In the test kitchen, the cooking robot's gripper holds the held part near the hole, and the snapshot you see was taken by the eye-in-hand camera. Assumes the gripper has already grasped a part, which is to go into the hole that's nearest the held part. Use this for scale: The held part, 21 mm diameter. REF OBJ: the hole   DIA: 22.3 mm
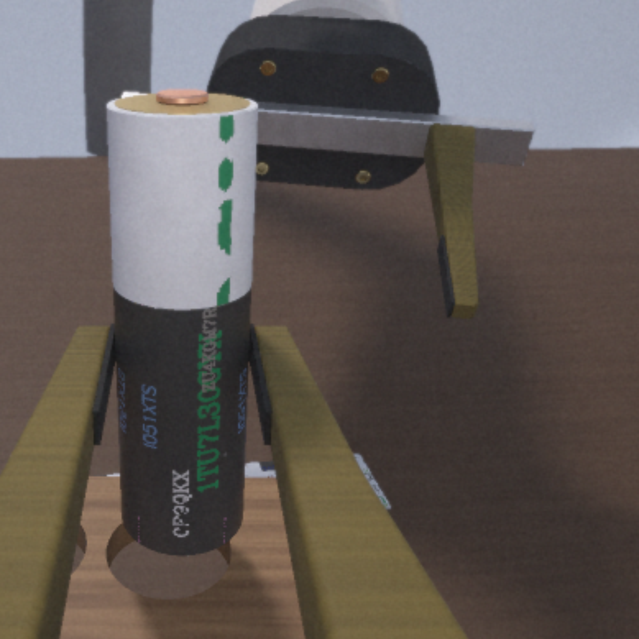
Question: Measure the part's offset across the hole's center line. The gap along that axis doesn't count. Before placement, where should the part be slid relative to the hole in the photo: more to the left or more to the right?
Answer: It should be slid more to the left.
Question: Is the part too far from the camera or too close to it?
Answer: Too close to the camera, by 0.9 mm.
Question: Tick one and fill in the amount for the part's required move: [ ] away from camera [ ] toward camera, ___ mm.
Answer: Away from camera, 0.9 mm
